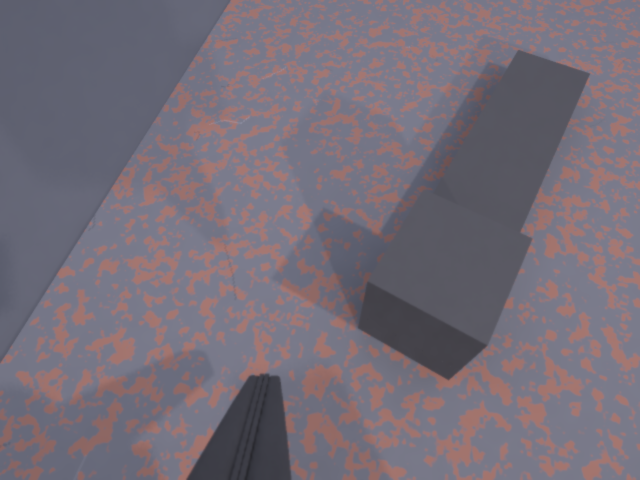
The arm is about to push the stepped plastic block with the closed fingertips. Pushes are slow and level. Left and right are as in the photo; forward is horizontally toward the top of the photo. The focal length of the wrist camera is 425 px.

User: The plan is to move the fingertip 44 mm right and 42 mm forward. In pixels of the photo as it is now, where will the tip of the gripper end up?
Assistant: (417, 244)

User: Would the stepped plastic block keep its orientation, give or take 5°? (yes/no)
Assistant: yes

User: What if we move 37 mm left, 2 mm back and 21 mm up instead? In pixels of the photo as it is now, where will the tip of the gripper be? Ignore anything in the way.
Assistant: (76, 375)

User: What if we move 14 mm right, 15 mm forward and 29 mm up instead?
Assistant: (316, 284)
